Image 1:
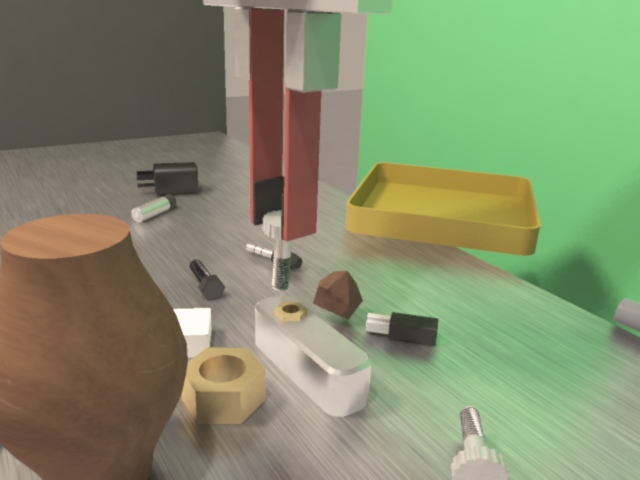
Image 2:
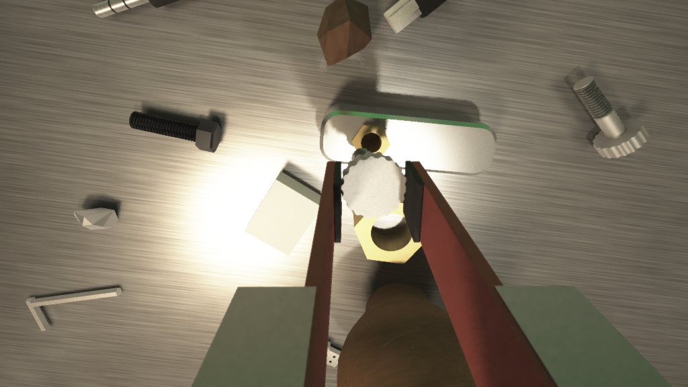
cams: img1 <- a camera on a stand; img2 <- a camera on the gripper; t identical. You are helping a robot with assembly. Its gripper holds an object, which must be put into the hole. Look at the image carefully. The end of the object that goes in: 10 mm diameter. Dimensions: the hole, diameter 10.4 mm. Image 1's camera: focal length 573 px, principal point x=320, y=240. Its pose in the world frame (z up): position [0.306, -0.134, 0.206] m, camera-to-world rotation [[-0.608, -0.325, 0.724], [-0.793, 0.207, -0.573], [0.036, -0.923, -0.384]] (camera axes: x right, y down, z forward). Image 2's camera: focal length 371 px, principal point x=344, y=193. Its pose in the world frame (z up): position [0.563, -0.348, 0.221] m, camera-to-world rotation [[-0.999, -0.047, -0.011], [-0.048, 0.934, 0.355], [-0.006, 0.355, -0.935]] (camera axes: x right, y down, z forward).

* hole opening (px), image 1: x=290, y=308
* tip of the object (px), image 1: x=280, y=287
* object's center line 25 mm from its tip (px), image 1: x=282, y=248
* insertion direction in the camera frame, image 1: [-0.04, 0.92, 0.38]
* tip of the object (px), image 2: x=361, y=157
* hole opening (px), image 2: x=371, y=143
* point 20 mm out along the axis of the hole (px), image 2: x=374, y=153
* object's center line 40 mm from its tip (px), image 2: x=373, y=185
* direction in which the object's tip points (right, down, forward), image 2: [-0.06, -0.35, 0.94]
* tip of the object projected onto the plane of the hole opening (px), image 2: x=360, y=150
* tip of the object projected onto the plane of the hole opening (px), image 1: x=280, y=307
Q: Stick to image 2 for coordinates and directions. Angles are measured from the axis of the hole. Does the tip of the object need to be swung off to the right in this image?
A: Yes.
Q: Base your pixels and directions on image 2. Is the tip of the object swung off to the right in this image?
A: No.
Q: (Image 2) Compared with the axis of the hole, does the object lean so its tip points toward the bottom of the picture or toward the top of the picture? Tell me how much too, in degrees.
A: down, 0.5°
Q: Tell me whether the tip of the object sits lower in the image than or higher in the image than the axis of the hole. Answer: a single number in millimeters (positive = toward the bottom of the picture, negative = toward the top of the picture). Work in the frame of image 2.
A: 4
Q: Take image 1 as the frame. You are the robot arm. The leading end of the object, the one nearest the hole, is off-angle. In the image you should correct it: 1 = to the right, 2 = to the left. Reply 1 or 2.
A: 1
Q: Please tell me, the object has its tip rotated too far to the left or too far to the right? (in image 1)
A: Too far to the left.
